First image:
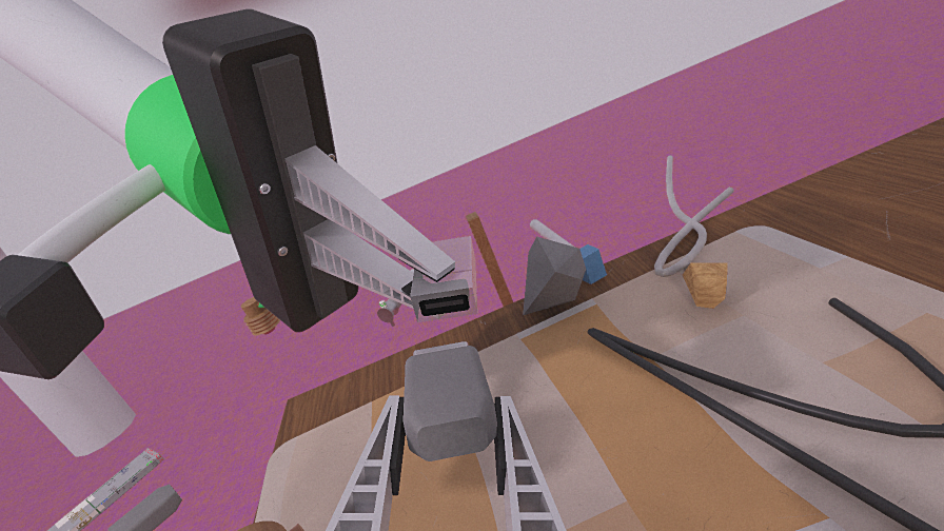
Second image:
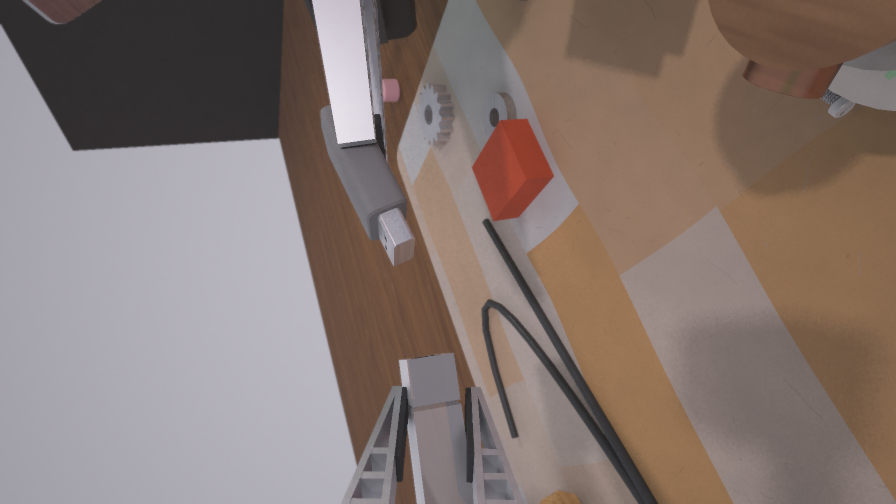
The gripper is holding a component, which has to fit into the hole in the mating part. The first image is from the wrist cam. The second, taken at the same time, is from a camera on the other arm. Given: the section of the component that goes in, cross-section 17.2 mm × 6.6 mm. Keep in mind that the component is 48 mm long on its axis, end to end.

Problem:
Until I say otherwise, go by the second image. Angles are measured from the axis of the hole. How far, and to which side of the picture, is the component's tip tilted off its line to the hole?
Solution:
18.4° to the right
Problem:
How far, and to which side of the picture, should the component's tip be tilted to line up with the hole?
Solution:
18.4° to the left
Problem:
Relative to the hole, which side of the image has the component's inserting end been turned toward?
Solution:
Right
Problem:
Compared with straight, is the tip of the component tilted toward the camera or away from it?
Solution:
The tip is tilted 6.4° toward the camera.
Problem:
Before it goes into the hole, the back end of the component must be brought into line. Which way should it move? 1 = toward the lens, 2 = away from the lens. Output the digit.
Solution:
1
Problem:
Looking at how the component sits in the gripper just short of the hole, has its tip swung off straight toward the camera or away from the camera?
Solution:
Its tip has swung 6.4° toward the camera.
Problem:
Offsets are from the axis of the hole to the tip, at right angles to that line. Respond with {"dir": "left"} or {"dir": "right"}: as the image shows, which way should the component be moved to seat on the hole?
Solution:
{"dir": "right"}
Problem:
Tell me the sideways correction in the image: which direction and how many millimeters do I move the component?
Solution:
Right, 1.8 mm
